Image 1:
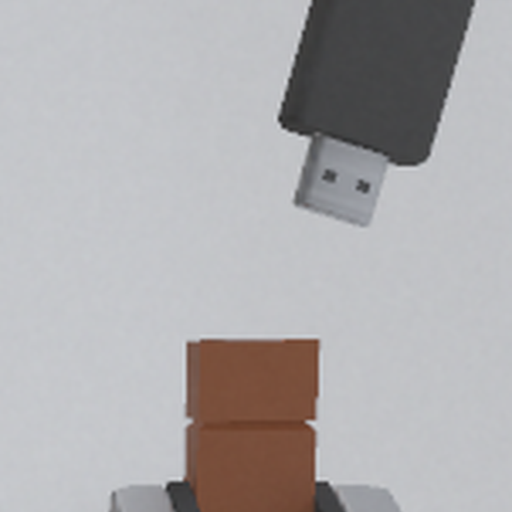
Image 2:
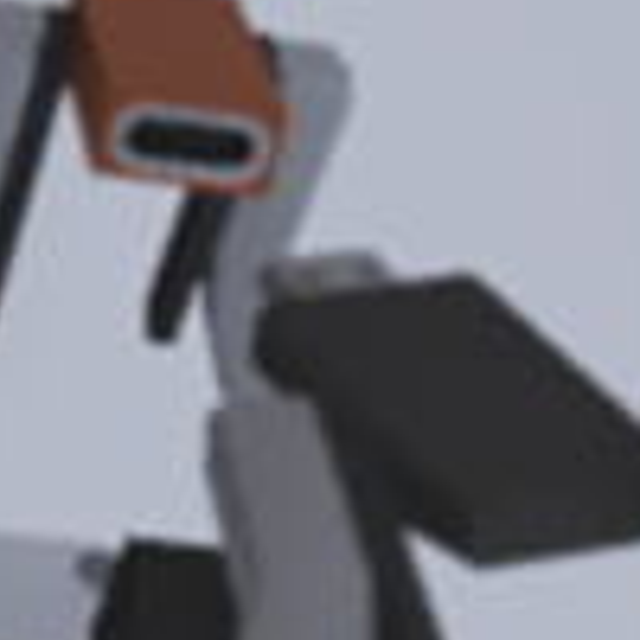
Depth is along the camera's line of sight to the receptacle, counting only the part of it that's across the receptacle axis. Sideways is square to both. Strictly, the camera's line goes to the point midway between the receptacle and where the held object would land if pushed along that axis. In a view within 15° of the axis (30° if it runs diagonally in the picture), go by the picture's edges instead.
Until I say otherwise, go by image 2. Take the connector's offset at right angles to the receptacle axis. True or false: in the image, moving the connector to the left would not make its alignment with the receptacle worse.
True

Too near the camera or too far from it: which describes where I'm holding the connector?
Too far from it.

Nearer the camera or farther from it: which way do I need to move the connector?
Nearer the camera.

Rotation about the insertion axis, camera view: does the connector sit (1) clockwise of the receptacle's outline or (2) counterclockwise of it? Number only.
2

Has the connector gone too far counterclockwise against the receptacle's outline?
Yes

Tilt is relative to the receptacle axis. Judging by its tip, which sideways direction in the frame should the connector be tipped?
Right

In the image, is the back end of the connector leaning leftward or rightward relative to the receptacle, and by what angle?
Rightward, 13°

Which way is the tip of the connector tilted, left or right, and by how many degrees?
Left, 13 degrees

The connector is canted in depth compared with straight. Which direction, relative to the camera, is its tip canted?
Toward the camera

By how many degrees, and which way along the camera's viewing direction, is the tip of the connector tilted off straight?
7° toward the camera
